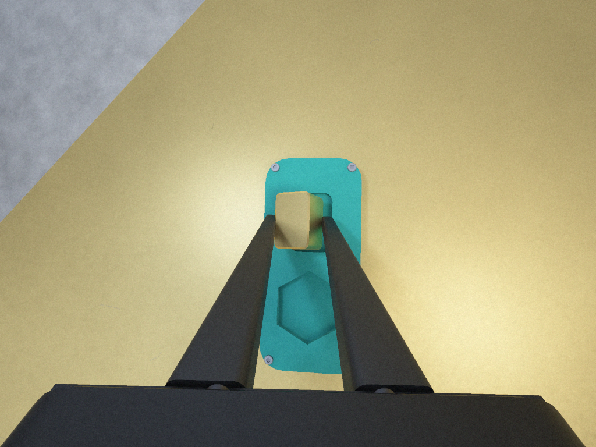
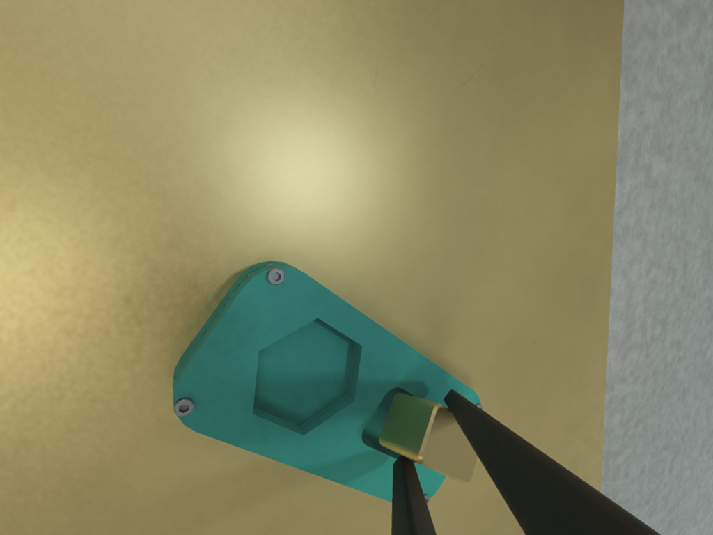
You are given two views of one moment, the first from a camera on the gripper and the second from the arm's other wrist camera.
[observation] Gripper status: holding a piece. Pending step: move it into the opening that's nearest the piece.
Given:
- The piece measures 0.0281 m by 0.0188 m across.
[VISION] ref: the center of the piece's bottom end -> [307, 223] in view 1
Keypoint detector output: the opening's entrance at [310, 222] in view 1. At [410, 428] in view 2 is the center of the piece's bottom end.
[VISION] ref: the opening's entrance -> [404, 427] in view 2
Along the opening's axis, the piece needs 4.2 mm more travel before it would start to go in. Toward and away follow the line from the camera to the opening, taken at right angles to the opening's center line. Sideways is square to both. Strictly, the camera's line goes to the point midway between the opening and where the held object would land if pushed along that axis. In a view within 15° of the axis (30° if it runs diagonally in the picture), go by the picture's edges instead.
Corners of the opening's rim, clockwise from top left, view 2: [392, 383], [446, 415], [414, 467], [356, 440]

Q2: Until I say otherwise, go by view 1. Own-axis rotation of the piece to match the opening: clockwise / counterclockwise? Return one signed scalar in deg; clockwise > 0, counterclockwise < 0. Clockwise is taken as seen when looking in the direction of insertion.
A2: 0.0
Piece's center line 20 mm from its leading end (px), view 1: [291, 220]
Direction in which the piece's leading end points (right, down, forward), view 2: [-0.60, 0.07, 0.80]

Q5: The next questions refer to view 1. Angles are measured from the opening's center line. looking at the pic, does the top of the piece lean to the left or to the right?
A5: left
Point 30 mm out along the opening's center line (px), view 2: [459, 481]
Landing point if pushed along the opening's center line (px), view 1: [307, 224]
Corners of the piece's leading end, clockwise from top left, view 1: [293, 200], [322, 199], [321, 248], [292, 247]
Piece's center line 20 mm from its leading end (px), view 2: [454, 445]
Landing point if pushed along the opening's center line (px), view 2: [404, 422]
